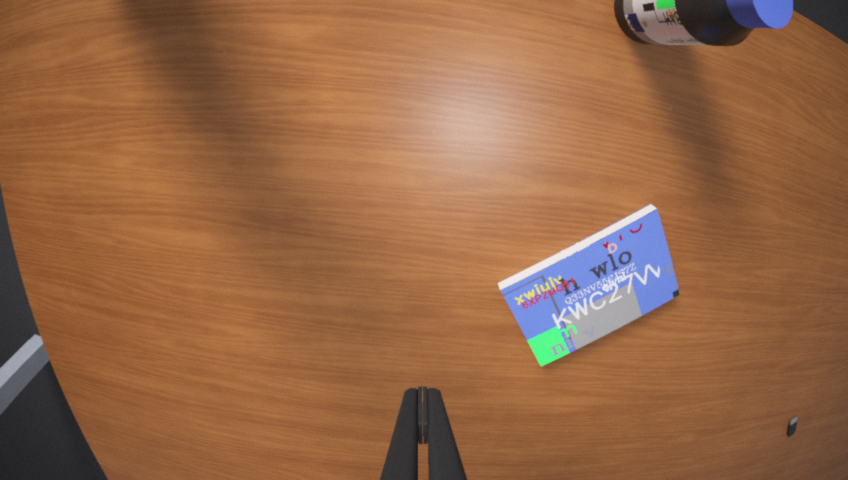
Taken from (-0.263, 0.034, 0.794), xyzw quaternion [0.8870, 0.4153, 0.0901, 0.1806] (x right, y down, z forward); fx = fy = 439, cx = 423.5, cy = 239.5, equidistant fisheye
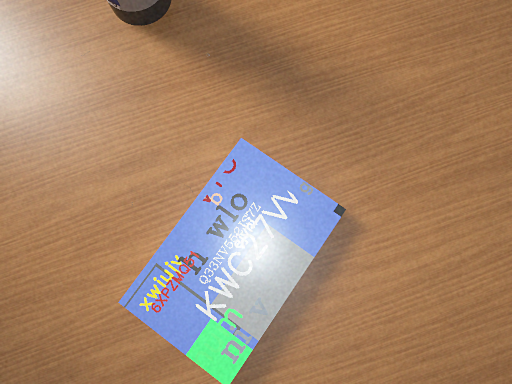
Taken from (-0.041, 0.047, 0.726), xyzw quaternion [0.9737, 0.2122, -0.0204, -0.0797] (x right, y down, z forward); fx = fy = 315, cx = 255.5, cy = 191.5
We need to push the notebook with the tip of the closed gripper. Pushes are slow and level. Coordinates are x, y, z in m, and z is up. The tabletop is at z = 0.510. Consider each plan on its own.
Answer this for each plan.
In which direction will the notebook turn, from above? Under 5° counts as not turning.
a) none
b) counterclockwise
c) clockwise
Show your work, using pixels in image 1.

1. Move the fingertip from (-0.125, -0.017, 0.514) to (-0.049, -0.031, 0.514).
Center of mass: (595, 289)
Path: (488, 263) to (528, 337)
Looking along the push, its line passes 0.064 m right of the center of mass.
Pushing on the right turns it counterclockwise.
Answer: b

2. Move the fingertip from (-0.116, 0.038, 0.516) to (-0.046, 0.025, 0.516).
Center of mass: (595, 289)
Path: (558, 227) to (589, 301)
Looking along the push, its line passes 0.008 m right of the center of mass.
Pushing on the right turns it counterclockwise.
Answer: b
